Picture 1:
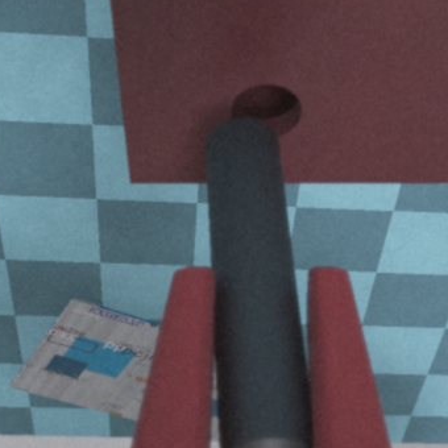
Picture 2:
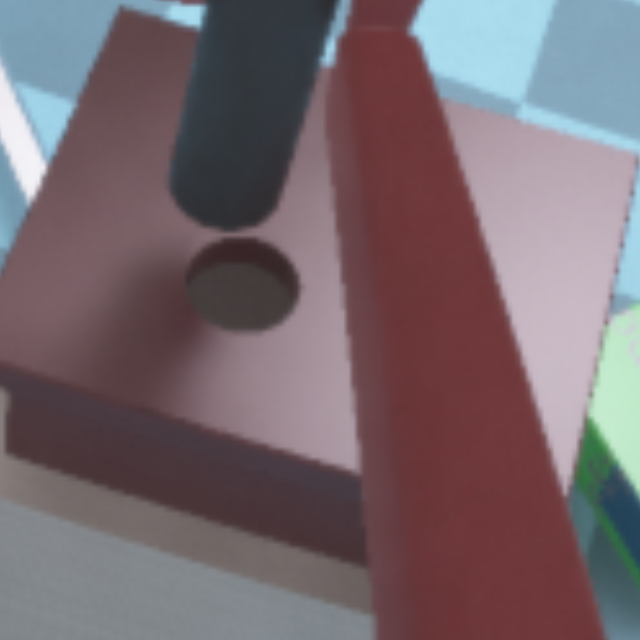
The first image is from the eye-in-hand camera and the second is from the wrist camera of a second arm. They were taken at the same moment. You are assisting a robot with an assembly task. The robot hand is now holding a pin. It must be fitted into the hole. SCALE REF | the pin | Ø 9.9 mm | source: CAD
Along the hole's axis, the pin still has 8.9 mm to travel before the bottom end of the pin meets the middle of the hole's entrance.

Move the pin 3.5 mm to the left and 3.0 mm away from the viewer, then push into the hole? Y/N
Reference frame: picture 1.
No. That move goes the wrong way. Swing the pin's back end 3° to the left, pivoting on its leading end. Move the pin 3.5 mm to the right and 3.0 mm away from the viewer. Then slide it straight in.

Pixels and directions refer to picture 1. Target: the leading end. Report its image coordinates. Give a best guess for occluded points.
(241, 140)

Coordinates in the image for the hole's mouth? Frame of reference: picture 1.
(266, 111)

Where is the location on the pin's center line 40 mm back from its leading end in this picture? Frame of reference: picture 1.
(263, 399)

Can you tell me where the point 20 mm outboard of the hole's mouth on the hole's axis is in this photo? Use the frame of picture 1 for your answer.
(270, 215)

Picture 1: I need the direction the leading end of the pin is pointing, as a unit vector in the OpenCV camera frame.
[-0.07, -0.73, 0.68]

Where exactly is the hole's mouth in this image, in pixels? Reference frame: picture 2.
(243, 284)

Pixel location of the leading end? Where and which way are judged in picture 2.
(223, 189)

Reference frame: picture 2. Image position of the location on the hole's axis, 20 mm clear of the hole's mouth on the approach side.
(270, 149)

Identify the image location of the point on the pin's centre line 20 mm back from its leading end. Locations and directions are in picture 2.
(261, 43)

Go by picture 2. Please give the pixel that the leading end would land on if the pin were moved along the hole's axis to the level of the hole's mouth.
(213, 247)

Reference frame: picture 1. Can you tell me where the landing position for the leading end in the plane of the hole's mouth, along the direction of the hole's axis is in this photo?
(241, 96)
